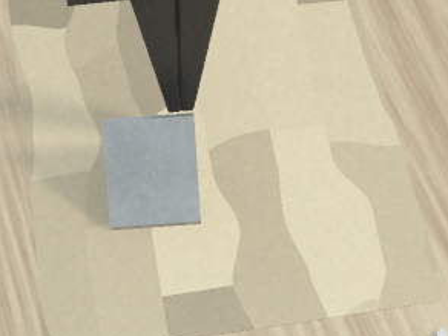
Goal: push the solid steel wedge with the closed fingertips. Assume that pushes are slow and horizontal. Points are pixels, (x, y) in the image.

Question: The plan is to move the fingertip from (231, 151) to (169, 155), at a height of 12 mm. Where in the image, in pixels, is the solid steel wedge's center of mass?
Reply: (151, 169)

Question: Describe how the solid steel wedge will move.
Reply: It slides, and turns counterclockwise by about 25° (seen from above).
